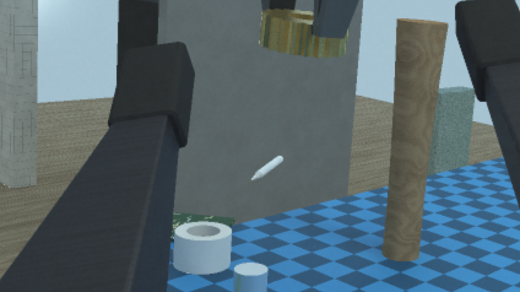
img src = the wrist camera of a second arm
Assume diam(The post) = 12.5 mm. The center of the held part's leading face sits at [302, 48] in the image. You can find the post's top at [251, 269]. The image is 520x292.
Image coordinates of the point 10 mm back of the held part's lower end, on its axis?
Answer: [305, 21]
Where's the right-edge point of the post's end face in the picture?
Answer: [268, 269]
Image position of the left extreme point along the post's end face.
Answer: [233, 268]
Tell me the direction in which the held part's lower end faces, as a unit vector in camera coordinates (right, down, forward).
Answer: [-0.15, 0.96, 0.24]
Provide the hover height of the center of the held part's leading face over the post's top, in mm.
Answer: 83.0
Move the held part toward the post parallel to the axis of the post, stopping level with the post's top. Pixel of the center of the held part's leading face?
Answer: [287, 262]
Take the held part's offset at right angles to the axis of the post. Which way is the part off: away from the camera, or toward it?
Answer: away
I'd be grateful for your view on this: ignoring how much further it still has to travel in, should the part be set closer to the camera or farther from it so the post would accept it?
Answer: closer
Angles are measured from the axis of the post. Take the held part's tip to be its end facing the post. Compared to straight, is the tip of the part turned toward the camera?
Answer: No
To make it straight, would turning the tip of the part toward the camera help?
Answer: Yes
